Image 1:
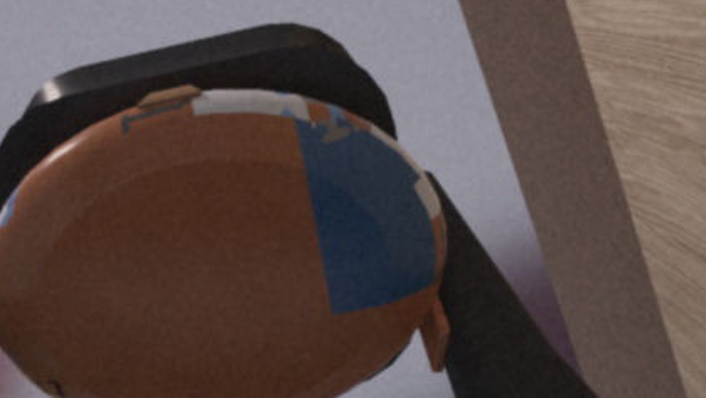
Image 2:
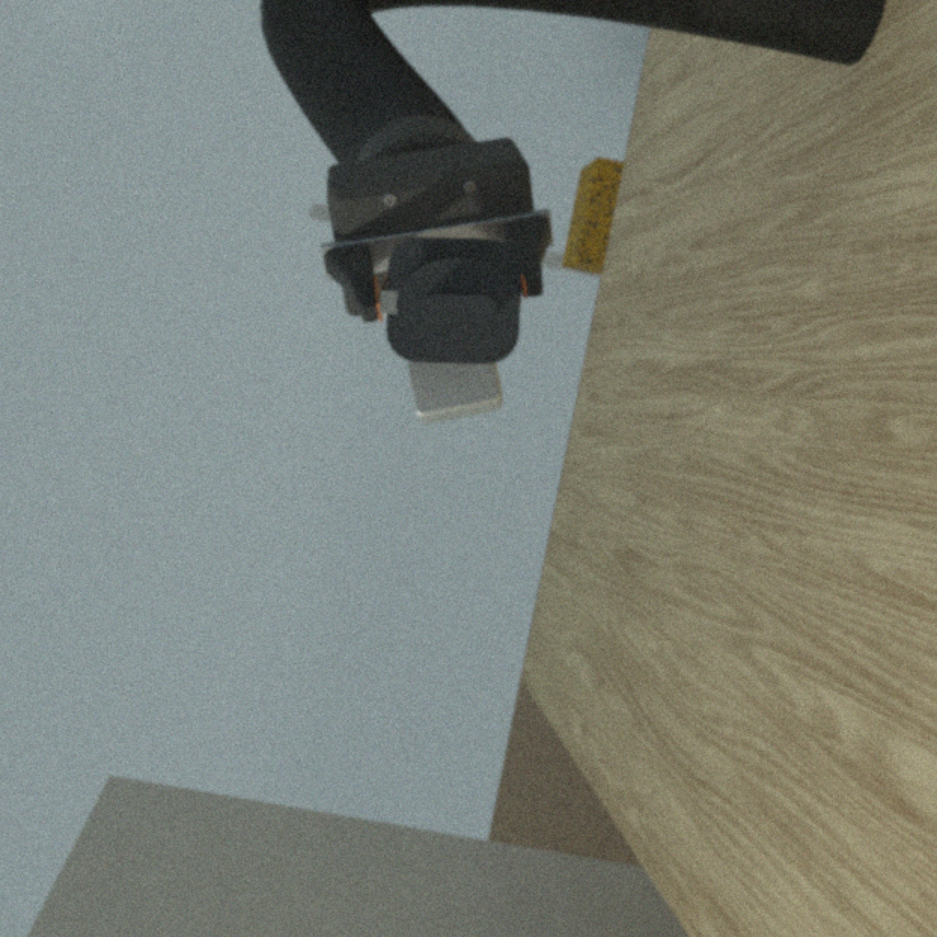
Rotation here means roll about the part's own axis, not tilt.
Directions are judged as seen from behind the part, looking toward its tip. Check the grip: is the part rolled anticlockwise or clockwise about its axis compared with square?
Anticlockwise
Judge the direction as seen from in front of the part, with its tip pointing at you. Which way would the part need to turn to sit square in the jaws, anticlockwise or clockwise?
Anticlockwise
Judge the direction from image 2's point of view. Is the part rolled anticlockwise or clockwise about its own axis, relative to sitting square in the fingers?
Clockwise
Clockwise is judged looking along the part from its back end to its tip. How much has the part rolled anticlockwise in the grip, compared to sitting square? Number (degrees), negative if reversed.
10
